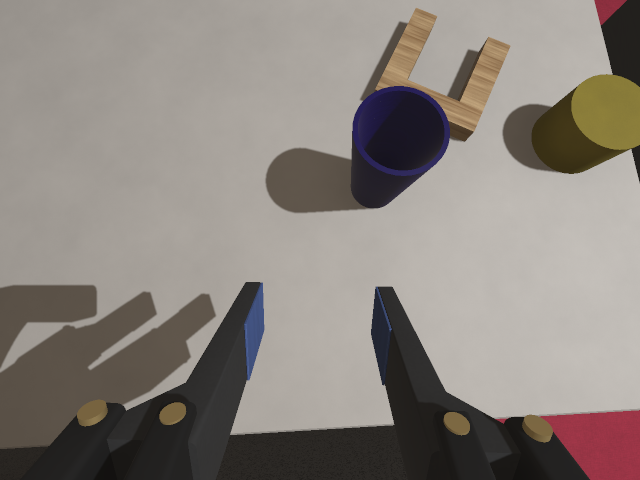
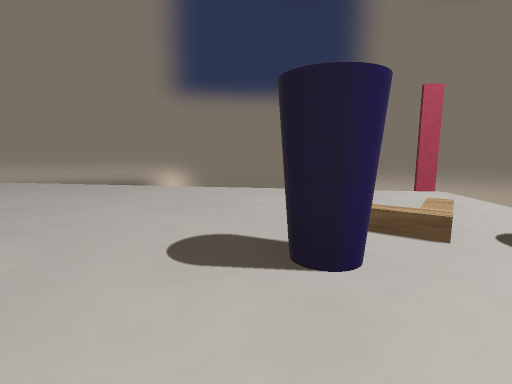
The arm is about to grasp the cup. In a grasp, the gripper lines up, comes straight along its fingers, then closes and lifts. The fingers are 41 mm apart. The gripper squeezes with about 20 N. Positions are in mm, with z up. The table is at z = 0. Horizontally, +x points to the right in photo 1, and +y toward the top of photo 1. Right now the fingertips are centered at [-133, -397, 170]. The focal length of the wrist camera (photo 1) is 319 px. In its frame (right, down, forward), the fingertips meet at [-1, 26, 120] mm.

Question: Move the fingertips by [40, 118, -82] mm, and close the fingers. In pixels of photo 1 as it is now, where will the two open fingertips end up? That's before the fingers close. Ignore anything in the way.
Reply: [347, 130] and [406, 132]

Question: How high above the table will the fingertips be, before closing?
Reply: 88 mm

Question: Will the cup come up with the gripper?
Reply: Yes
